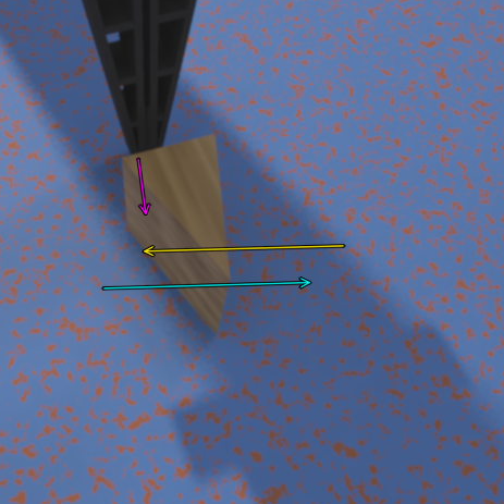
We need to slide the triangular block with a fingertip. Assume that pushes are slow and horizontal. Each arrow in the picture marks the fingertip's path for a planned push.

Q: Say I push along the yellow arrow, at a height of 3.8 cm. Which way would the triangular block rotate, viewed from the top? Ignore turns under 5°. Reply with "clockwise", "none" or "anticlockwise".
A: clockwise
